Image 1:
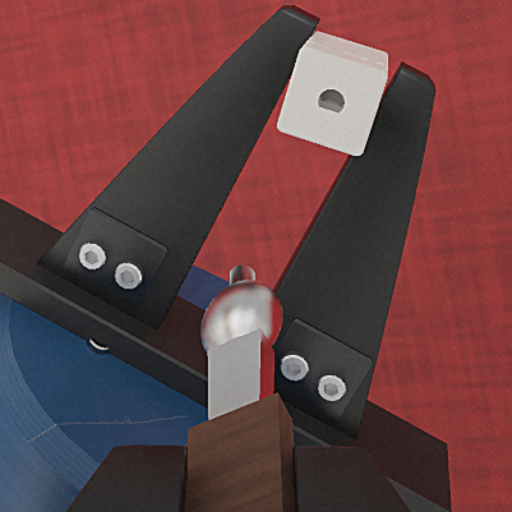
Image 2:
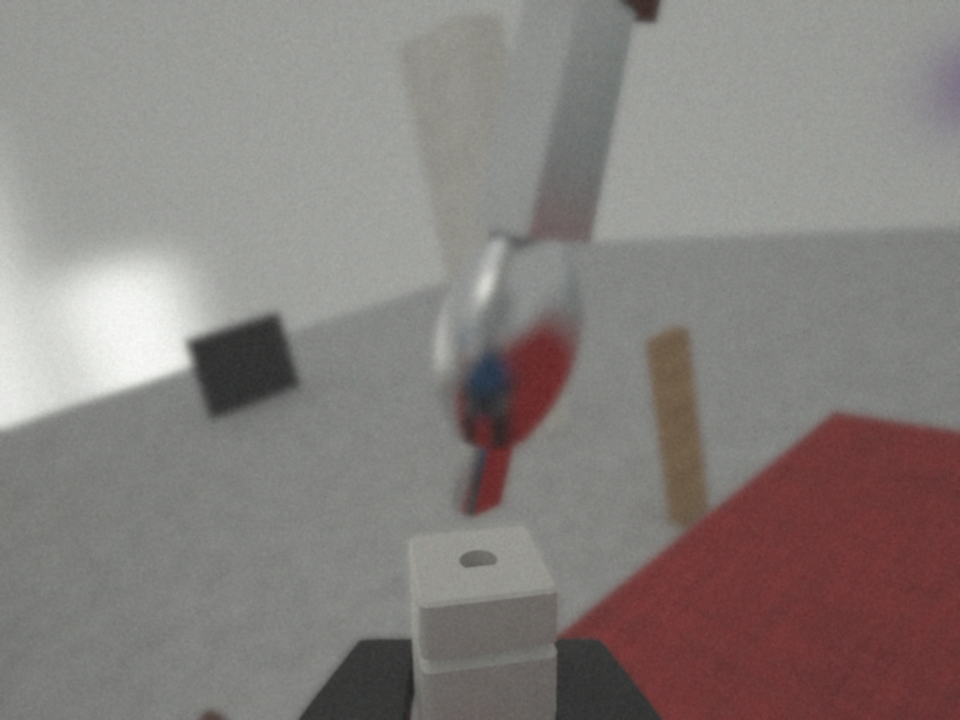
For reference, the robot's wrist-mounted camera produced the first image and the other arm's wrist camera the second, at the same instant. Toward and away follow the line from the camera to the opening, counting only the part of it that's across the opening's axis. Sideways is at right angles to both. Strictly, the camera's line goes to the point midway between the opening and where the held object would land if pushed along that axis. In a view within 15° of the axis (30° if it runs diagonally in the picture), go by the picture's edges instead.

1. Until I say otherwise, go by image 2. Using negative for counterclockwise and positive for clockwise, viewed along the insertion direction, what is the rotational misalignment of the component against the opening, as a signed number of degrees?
-41°
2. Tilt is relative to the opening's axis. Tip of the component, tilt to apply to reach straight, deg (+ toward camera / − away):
2°
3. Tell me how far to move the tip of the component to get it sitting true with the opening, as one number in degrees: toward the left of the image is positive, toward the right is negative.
-12°
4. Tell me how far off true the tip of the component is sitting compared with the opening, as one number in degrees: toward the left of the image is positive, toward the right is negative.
12°
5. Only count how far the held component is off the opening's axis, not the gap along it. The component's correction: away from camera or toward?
Away from the camera.
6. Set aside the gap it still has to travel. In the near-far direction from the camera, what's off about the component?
It's too near the camera.
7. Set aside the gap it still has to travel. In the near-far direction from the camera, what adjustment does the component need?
Move it farther from the camera.
